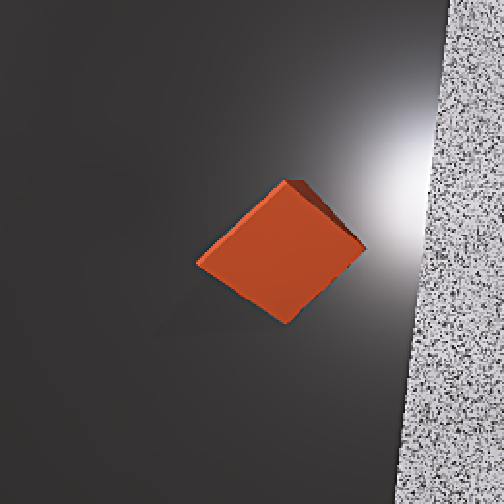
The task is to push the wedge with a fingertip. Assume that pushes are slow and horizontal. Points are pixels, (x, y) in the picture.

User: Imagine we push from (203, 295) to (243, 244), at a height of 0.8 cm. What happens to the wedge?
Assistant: It slides, and turns clockwise by about 15° (seen from above).
